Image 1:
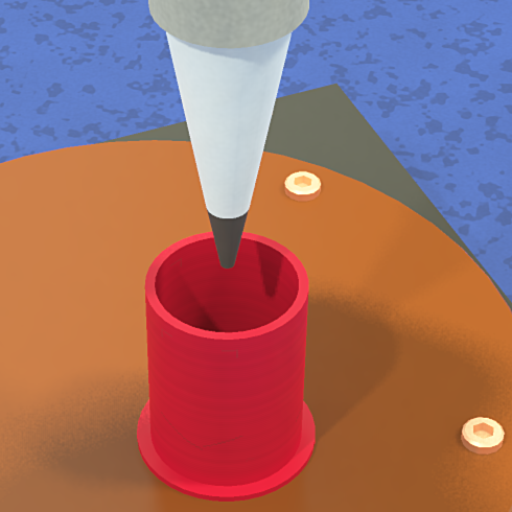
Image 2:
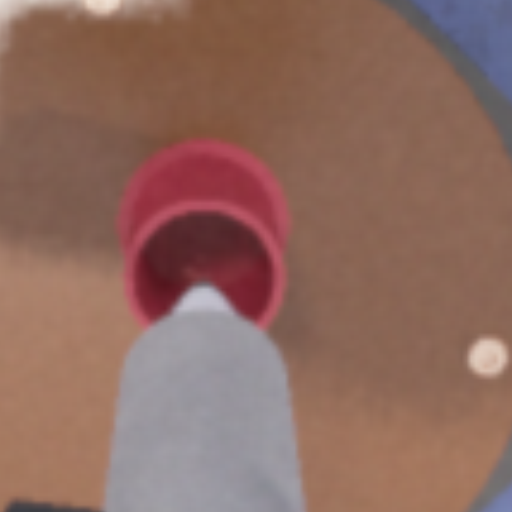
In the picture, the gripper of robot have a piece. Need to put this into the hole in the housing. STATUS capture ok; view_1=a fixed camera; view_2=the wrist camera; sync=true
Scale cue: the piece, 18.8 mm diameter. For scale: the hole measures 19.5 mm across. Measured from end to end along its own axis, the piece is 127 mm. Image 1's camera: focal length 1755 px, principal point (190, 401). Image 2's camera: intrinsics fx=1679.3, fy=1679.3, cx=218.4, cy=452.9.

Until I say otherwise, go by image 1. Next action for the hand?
It's lined up and straight, so push it straight in.
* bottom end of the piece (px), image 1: (227, 263)
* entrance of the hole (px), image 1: (226, 283)
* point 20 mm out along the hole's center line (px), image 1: (227, 164)
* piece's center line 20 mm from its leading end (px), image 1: (228, 142)
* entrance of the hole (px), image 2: (203, 279)
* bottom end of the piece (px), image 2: (203, 286)
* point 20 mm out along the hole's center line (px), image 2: (204, 324)
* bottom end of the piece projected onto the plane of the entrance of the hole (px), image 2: (203, 278)
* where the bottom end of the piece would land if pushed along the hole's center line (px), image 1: (227, 283)
